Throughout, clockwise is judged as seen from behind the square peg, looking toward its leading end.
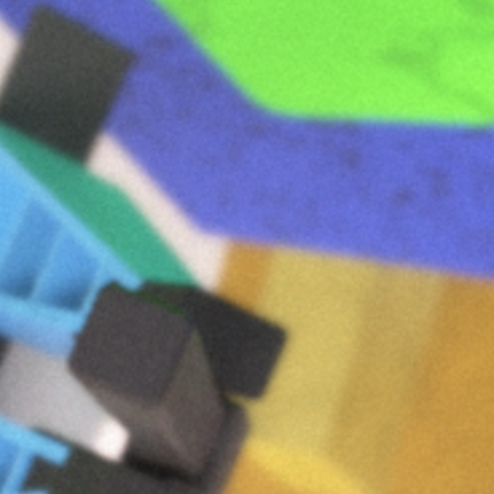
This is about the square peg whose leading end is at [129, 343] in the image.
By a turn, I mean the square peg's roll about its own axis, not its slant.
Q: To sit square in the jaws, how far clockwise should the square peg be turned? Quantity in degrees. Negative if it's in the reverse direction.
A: 0
